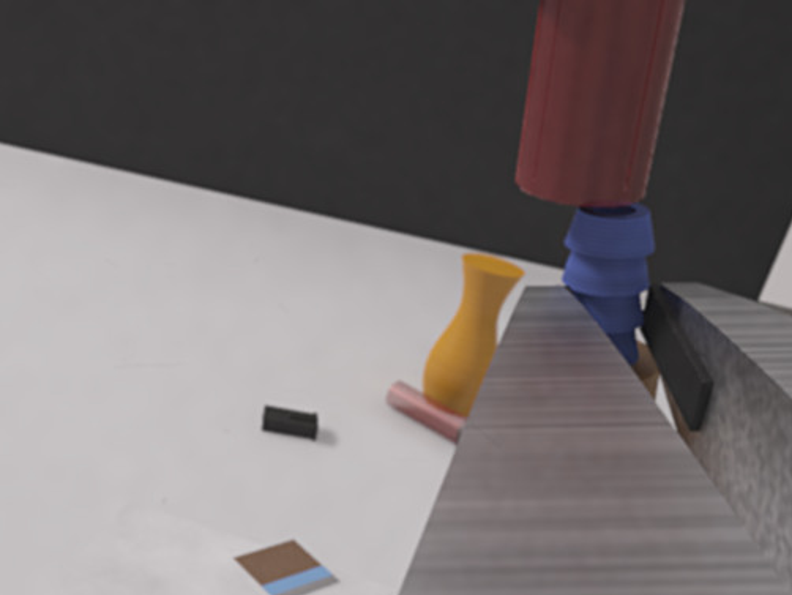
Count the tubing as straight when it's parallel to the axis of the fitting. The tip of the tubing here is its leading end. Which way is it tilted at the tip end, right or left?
left
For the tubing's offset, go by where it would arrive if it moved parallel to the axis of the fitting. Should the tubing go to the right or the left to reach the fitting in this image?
The right
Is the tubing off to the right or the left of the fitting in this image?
The left
